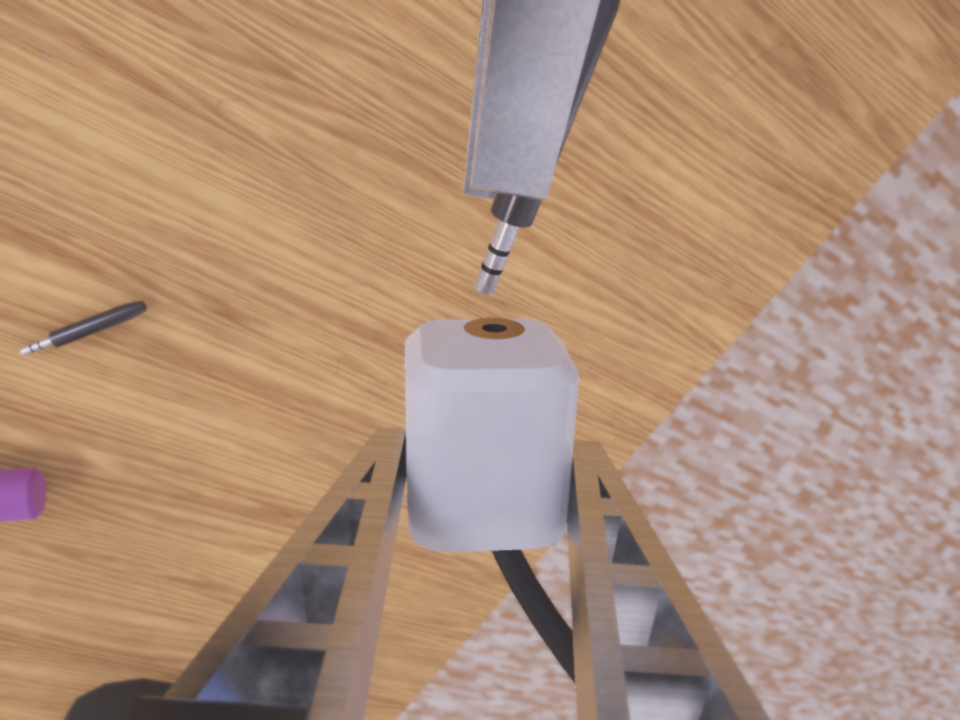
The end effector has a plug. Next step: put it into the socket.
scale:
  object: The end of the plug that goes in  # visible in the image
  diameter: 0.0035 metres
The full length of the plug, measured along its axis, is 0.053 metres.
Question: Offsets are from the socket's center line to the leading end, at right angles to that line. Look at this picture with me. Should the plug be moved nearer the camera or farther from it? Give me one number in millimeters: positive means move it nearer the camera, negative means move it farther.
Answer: +8.7 mm
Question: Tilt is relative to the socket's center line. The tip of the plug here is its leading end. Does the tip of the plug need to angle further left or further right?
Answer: Further right
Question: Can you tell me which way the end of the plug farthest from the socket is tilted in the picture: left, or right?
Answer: Right
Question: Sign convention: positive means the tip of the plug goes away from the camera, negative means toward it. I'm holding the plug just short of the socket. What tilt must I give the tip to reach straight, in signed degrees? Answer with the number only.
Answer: -12
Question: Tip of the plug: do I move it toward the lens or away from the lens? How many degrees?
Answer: Toward the lens, 12°
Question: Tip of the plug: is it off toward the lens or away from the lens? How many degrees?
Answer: Away from the lens, 12°
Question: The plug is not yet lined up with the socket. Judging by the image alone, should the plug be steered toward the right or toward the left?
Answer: Toward the right
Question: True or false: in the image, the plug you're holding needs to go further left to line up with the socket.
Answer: False
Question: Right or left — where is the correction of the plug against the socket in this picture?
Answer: Right
